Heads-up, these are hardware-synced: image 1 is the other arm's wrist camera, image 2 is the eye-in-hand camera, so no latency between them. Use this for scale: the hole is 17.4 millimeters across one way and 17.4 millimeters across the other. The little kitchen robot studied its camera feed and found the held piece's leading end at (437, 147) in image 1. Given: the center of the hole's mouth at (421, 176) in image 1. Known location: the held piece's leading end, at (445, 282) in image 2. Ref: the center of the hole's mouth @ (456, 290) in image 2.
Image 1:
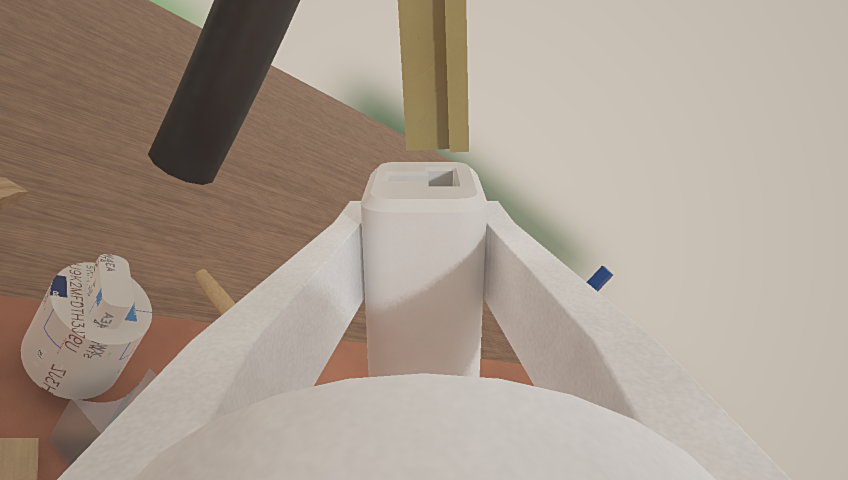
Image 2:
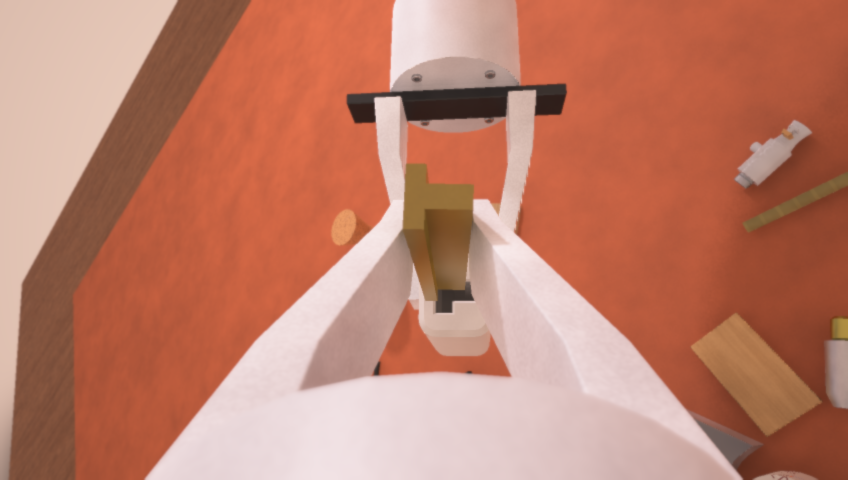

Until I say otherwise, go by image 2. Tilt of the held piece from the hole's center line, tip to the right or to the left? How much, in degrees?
3° left
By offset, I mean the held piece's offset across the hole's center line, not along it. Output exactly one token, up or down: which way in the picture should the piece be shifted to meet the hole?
down
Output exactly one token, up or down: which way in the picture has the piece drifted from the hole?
up
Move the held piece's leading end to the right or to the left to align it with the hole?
right
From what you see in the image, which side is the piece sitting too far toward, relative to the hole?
The left
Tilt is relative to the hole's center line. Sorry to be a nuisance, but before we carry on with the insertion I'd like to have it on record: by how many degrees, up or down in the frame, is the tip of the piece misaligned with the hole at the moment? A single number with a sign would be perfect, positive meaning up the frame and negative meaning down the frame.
+2°
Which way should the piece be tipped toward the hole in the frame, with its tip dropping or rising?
dropping
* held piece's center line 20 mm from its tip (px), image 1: (434, 63)
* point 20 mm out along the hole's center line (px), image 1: (420, 96)
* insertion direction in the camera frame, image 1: [0.00, 0.93, 0.37]
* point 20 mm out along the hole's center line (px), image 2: (454, 279)
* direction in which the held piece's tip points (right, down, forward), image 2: [0.05, 0.27, 0.96]
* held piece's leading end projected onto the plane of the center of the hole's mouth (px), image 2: (446, 286)
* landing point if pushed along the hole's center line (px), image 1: (437, 178)
